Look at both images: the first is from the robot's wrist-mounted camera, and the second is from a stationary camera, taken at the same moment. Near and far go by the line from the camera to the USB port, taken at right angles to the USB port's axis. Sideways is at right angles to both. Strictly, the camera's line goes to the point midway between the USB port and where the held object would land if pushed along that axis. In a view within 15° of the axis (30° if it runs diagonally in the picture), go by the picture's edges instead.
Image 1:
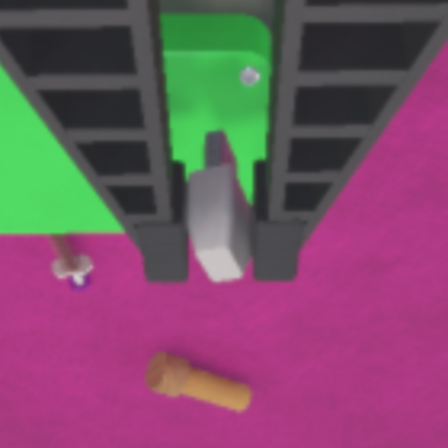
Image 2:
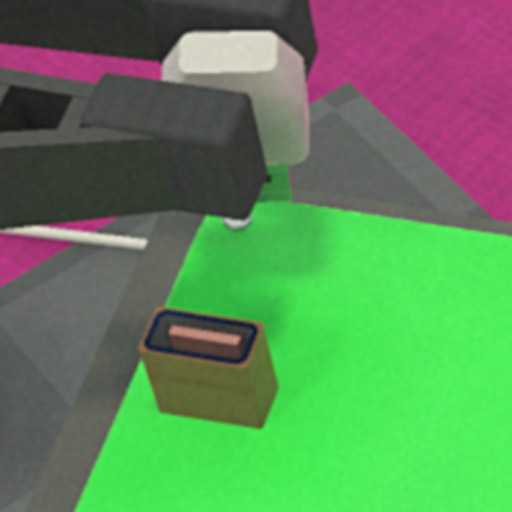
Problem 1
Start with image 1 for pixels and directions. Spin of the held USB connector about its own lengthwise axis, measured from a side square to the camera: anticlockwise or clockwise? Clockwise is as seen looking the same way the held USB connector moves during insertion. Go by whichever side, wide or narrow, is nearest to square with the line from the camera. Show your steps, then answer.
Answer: Across its tip, its midline runs from [212, 149] to [231, 146]
Square to the camera, that would run from [211, 147] to [231, 148]
So it's rolled about 18° anticlockwise
=> anticlockwise
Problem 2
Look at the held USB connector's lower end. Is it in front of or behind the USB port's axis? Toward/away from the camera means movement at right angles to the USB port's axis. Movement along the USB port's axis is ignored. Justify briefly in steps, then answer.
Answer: Image 1: tip at [221, 148], USB port at [112, 149]
Image 2: tip at [249, 191], USB port at [201, 336]
Let g be the gap along the axis, d the offset away from image 1's camera, and s the offset to the right in image 1
s ≈ 24.5 mm
In image 1 it looks -3.1 mm out along the axis: 0.72 g + 0.69 d - 0.07 s = -3.1
In image 2 it looks 18.0 mm out along the axis: 0.61 g - 0.47 d + 0.63 s = 18.0
Solving: g = 1.5 mm, d = -3.5 mm
=> in front
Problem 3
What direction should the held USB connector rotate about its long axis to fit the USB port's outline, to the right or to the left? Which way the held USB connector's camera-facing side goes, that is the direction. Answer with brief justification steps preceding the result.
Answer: Across its tip, its midline runs from [212, 149] to [231, 146]
Matched to the USB port, that would run from [211, 147] to [231, 148]
So it's rolled about 17° to the left
=> right
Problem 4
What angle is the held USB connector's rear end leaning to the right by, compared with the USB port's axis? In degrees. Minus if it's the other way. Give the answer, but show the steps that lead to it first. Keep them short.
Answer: Tip at [221, 148]
30 mm back along its center line: [219, 264]
If it were straight, that would be at [223, 257]
The difference has a component of 3.2 px to the left
At about 4.83 px/mm, that's 3.2 / 4.83 = 0.7 mm
Its rear end leans asin(0.7 / 30) = 1° that way, so its tip points to the right
=> -1
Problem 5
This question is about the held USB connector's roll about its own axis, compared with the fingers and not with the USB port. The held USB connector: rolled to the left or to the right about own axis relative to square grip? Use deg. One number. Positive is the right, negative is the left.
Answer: -16
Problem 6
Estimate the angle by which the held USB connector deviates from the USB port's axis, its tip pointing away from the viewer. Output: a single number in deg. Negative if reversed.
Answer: -4
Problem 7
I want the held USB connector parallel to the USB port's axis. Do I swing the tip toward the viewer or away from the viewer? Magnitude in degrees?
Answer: away, 4 deg
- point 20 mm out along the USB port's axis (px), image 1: [107, 219]
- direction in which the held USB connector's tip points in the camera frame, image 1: [0.01, -0.92, 0.38]
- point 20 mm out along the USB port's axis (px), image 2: [174, 245]
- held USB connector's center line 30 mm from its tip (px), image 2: [228, 53]
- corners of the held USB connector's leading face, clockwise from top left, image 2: [206, 180], [292, 177], [292, 202], [205, 205]
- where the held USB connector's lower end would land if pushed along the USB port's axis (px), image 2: [250, 197]
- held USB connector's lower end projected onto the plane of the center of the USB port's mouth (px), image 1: [221, 143]
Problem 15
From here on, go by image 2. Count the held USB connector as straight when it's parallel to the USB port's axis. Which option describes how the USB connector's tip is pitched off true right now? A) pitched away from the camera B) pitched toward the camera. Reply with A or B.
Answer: A
